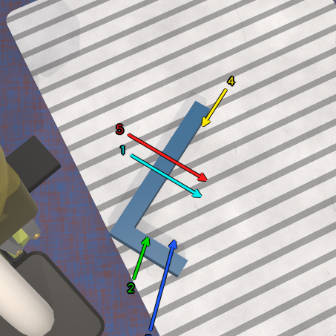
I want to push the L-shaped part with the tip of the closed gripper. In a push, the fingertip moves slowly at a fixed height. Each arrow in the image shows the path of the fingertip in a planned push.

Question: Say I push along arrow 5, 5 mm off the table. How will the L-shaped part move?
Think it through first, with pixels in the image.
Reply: The push goes from (128, 134) to (205, 179).
In the image, it goes mostly right.
The center of mass is at (159, 193).
The push's line passes above the center of mass.
Pushing right, above the center of mass, turns it clockwise.
Answer: It slides, and turns clockwise by about 40° (seen from above).
